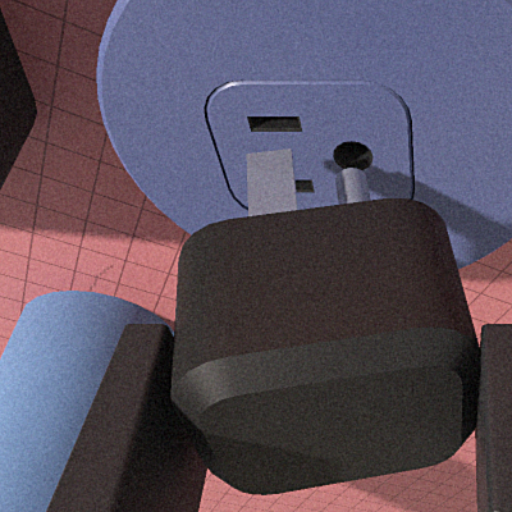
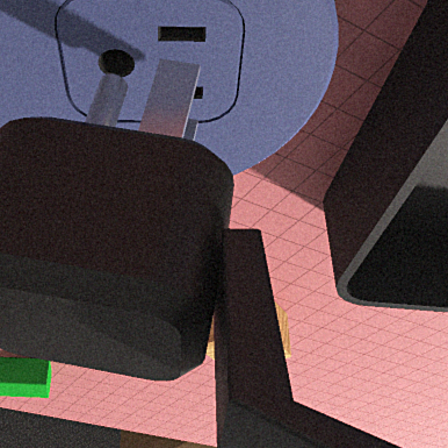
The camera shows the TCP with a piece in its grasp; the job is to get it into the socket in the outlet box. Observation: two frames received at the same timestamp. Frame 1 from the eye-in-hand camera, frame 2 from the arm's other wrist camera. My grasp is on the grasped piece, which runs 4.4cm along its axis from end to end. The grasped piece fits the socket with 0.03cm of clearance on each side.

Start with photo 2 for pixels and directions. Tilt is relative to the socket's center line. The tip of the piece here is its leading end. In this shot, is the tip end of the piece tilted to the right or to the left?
It's tilted to the right.
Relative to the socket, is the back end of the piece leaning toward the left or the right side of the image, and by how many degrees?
Toward the left side, 11 degrees
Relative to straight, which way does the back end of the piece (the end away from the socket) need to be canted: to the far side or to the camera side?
Camera side
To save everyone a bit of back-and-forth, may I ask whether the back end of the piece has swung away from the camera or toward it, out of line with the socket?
Away
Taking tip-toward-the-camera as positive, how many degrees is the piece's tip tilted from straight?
4 degrees
